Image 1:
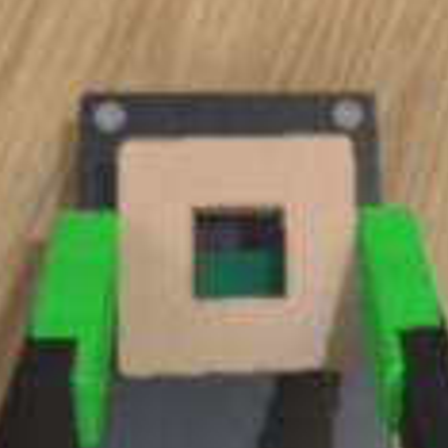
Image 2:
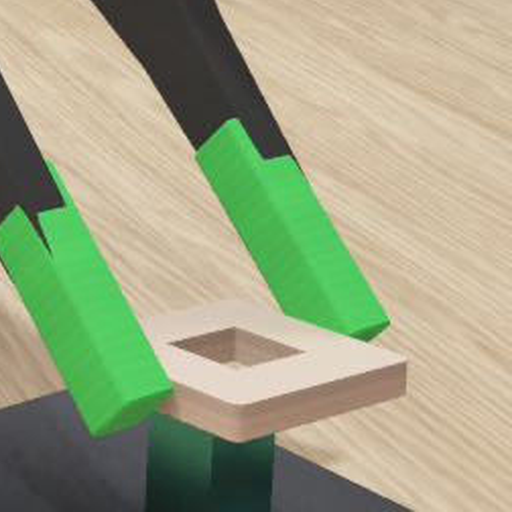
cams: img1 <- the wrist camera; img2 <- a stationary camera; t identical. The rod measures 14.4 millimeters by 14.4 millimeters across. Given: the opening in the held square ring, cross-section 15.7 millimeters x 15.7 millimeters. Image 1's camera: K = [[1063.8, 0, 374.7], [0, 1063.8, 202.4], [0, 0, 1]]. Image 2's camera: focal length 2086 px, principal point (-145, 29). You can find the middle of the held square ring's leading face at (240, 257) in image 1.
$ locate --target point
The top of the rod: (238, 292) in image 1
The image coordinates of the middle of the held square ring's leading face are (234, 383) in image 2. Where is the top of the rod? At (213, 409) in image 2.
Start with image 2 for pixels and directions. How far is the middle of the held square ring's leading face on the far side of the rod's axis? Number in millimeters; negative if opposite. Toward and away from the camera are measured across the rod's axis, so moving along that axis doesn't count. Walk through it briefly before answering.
Leading end at (234, 383), rod at (213, 409)
Gap along the axis ≈ 6.3 mm
Pushed straight on, it lands at (232, 420)
Its miss has a component of 9.2 px toward the camera
Scale that way ≈ 2.52 px/mm
Offset = 9.2 / 2.52 = 3.7 mm
Answer: -3.7
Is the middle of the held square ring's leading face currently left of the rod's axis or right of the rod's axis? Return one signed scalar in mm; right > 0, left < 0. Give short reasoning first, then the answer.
Leading end at (234, 383), rod at (213, 409)
Gap along the axis ≈ 6.3 mm
Pushed straight on, it lands at (232, 420)
Its miss has a component of 19.7 px right
Scale that way ≈ 6.29 px/mm
Offset = 19.7 / 6.29 = 3.1 mm
Answer: +3.1
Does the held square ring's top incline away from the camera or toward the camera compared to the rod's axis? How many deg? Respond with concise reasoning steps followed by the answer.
Leading end at (234, 383)
10 mm back along its center line: (237, 323)
If it were straight, that would be at (237, 324)
The difference has a component of 1.6 px away from the camera
At about 2.3 px/mm, that's 1.6 / 2.3 = 0.7 mm
Its top leans asin(0.7 / 10) = 4° that way, so its leading end points toward the camera
Answer: away, 4 degrees
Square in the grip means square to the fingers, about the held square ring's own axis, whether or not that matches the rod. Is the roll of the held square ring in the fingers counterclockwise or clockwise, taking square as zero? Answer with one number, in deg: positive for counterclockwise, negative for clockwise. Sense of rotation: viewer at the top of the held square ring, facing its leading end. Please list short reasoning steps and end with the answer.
Across its leading end, its midline runs from (150, 350) to (326, 419)
Square in the fingers, that would run from (150, 350) to (326, 419)
So it's rolled about 0°
Answer: 0
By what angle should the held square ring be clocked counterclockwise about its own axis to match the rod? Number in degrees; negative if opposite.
0
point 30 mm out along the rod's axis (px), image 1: (237, 253)
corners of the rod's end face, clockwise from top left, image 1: (196, 252), (278, 251), (280, 332), (196, 334)
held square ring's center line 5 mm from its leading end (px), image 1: (239, 252)
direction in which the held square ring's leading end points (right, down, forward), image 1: [-0.08, 0.21, 0.97]
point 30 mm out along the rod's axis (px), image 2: (223, 233)
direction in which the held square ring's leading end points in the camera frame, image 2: [-0.01, 0.99, 0.17]
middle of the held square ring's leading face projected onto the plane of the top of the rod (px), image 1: (240, 265)
